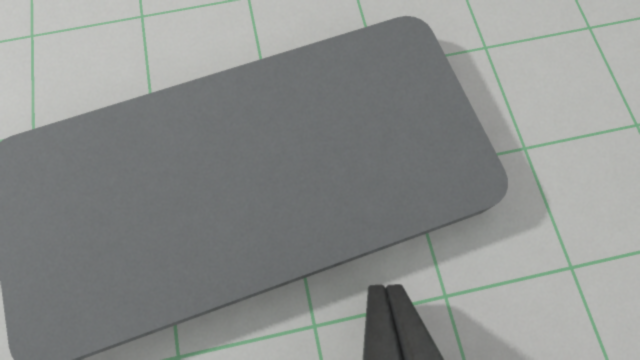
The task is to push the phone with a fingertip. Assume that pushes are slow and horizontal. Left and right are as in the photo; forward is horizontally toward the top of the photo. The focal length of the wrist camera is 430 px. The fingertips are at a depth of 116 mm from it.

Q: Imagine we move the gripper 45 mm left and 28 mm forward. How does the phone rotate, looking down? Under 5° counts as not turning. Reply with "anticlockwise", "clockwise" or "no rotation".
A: clockwise

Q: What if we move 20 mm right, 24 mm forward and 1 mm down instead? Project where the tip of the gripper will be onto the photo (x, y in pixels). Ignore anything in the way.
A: [449, 215]
